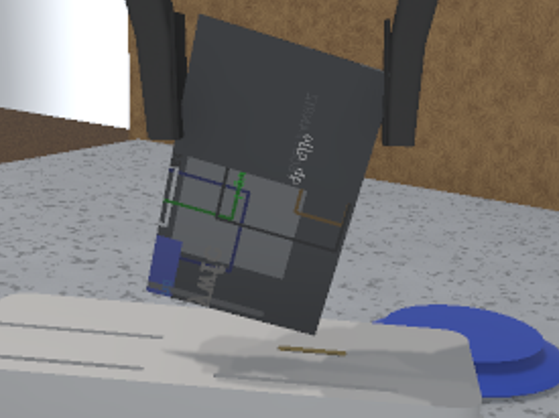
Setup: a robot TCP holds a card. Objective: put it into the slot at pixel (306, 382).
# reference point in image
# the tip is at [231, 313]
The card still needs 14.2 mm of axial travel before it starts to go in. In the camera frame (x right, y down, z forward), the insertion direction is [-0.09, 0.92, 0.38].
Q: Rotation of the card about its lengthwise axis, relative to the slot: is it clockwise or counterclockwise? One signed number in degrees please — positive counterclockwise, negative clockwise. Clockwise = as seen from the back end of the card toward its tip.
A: 1
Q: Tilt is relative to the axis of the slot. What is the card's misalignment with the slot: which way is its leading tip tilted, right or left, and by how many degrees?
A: Left, 11 degrees
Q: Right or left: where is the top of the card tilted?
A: right
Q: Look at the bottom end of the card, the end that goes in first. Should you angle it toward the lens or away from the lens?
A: toward
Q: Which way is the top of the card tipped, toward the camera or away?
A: toward
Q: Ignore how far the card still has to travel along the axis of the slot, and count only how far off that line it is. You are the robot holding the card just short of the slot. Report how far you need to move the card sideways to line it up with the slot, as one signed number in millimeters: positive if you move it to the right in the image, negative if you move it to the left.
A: +23.8 mm
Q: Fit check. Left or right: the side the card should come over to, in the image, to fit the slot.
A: Right
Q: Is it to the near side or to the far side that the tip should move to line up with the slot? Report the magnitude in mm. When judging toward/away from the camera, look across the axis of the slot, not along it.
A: Near side, 19.0 mm
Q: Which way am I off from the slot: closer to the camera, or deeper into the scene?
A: Deeper into the scene.
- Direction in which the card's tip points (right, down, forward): [-0.29, 0.80, 0.52]
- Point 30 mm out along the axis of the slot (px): [312, 288]
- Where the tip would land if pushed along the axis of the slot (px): [230, 355]
